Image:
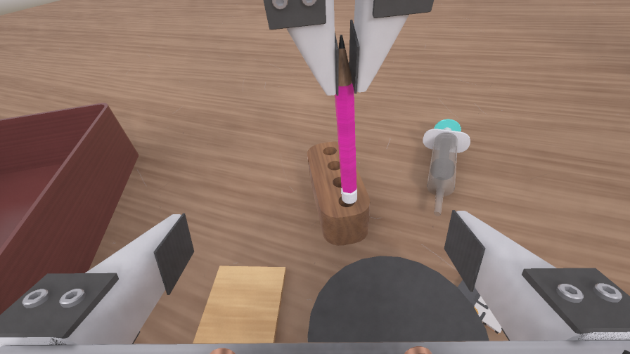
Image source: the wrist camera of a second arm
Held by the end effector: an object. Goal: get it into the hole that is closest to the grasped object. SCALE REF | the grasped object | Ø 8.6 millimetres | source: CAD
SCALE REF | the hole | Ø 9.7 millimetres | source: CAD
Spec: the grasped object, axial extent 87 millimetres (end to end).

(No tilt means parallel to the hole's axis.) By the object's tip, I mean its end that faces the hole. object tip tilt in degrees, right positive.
1.6
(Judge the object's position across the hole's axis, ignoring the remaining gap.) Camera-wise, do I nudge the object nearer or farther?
farther
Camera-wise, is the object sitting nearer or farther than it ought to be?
nearer
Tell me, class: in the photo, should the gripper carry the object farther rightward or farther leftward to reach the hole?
It should carry it farther leftward.
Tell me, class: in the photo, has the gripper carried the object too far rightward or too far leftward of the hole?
It has carried it too far rightward.
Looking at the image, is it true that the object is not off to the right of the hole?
No
